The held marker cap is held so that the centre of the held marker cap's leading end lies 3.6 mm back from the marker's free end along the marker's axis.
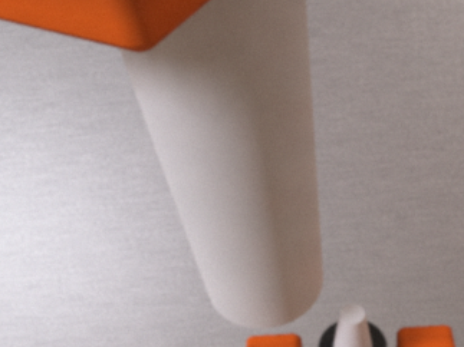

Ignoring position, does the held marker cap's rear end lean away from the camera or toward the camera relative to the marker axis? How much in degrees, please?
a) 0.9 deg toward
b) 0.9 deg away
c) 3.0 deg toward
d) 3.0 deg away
c
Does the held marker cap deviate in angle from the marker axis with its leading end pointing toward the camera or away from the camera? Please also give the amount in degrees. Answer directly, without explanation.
away, 3.0 deg
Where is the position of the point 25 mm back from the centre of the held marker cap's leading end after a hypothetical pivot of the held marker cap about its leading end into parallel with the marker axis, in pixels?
[214, 31]
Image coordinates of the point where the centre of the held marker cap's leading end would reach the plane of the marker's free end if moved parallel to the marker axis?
[270, 302]
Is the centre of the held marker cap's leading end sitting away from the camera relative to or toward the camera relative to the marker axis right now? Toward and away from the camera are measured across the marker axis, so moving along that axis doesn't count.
away
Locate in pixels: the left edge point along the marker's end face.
[340, 315]
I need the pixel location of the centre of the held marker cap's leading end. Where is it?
[265, 281]
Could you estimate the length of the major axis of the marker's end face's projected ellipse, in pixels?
25 px
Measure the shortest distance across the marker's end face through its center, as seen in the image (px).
20 px
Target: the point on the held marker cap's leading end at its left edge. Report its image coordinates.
[208, 287]
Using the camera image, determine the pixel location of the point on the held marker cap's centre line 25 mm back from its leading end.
[216, 42]
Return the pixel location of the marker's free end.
[352, 313]
